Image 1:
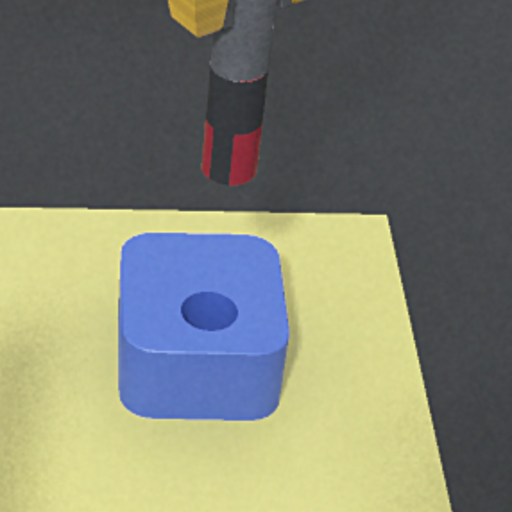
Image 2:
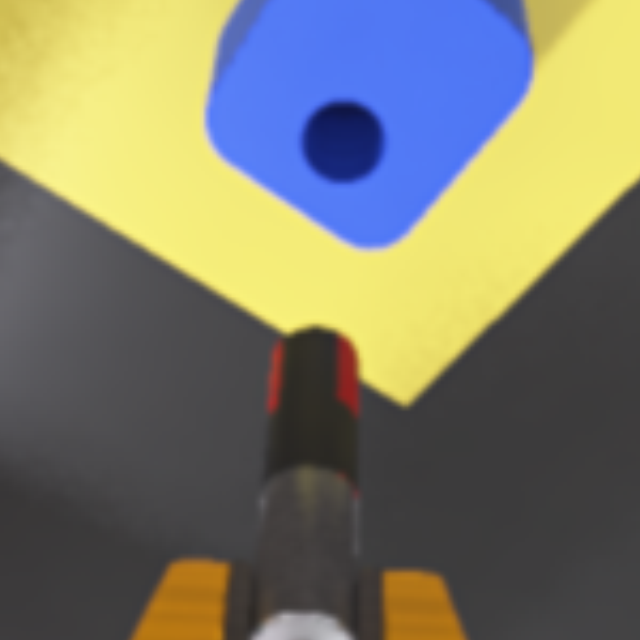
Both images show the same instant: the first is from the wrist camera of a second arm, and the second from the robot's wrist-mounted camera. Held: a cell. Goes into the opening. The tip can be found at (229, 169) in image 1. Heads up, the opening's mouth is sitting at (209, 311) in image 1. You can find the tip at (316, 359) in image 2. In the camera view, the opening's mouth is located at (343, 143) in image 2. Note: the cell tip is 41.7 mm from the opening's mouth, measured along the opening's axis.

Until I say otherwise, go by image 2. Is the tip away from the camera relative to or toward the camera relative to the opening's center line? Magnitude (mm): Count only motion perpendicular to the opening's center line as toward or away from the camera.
4 mm away
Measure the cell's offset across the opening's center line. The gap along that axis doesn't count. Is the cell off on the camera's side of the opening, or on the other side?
the other side
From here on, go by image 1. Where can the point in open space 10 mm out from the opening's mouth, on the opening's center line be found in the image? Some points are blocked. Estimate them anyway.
(212, 275)
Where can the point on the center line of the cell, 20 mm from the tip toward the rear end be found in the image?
(237, 83)
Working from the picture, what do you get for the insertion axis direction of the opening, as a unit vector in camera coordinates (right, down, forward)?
[0.00, 0.76, 0.65]
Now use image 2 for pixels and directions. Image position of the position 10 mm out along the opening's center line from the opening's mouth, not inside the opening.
(342, 182)
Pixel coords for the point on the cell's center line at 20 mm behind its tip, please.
(310, 476)
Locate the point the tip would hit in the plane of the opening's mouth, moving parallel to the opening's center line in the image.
(325, 172)
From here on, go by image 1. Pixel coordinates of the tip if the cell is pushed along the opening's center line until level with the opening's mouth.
(212, 327)
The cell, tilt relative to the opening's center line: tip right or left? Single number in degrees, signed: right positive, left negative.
0
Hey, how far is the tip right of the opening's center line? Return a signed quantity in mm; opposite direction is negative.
1
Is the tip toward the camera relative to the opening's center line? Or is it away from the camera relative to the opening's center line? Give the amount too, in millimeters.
5 mm toward
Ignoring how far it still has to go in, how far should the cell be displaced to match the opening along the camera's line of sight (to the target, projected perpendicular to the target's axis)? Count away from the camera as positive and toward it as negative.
+5 mm
